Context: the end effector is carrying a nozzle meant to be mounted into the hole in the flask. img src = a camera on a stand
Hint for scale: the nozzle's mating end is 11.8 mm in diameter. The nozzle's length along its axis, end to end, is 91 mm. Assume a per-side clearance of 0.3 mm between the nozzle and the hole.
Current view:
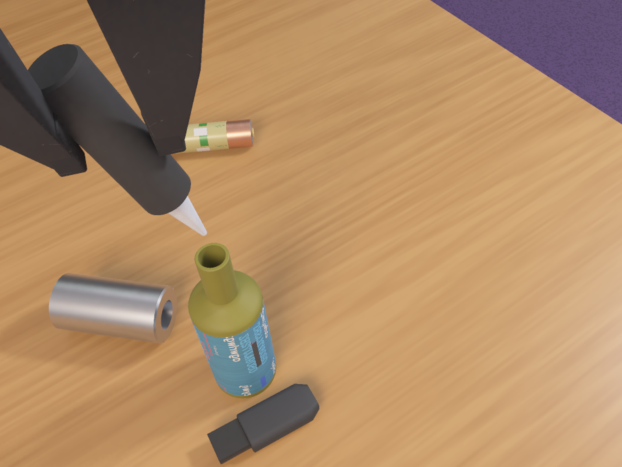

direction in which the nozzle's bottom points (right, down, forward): [0.34, 0.52, 0.78]
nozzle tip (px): [204, 233]
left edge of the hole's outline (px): [198, 260]
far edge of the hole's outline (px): [208, 245]
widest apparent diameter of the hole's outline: 28 px
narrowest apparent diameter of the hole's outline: 22 px
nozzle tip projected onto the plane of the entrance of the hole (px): [215, 271]
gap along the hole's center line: 27.1 mm

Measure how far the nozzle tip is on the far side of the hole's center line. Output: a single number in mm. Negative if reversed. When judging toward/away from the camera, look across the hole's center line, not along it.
-8.5

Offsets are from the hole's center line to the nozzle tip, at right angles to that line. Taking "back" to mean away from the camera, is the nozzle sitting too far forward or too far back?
too far forward
